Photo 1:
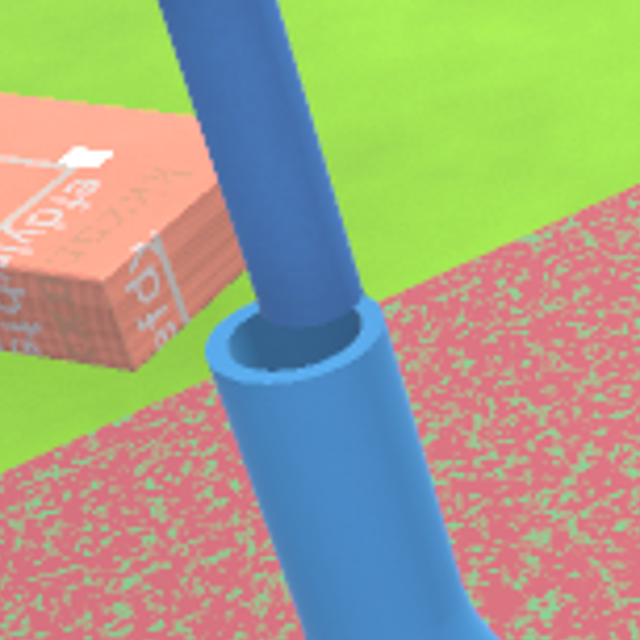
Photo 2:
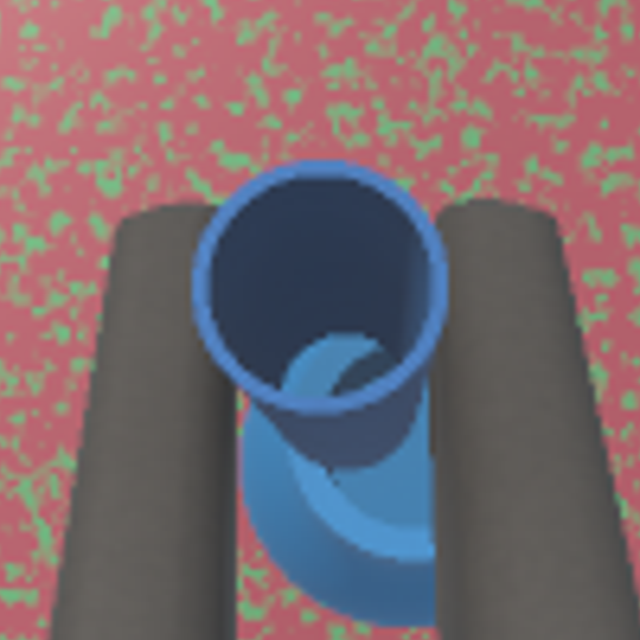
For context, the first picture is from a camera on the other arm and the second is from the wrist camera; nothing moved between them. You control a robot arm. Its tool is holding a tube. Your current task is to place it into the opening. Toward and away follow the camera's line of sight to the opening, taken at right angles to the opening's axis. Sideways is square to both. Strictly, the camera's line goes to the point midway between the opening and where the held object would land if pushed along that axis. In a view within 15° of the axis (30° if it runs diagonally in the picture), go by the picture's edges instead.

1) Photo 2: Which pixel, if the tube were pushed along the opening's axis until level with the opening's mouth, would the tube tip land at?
[345, 398]

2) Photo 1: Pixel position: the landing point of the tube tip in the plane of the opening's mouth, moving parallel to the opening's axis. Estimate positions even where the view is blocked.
[313, 305]

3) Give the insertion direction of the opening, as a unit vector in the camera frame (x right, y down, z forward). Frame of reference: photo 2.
[0.14, 0.06, 0.99]

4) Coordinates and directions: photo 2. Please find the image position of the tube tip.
[345, 398]

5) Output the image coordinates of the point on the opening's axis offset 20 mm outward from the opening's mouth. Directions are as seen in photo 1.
[229, 131]

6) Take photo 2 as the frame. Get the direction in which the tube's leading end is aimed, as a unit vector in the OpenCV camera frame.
[0.14, 0.06, 0.99]

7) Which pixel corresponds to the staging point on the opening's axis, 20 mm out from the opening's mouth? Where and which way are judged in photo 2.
[418, 419]

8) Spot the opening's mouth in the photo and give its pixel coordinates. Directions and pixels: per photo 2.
[413, 434]

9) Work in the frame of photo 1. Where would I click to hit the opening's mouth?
[295, 334]

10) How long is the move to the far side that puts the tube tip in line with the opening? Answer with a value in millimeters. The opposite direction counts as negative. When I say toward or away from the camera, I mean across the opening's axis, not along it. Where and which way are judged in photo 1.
-4.3

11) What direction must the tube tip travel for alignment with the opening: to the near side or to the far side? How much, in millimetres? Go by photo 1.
4.3 mm to the near side

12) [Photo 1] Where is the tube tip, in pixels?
[311, 300]

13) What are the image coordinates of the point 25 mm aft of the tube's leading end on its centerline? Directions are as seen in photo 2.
[339, 371]

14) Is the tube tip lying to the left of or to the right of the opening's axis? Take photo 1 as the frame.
Right

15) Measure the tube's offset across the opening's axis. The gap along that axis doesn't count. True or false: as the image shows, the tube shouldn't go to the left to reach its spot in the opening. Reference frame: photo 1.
False
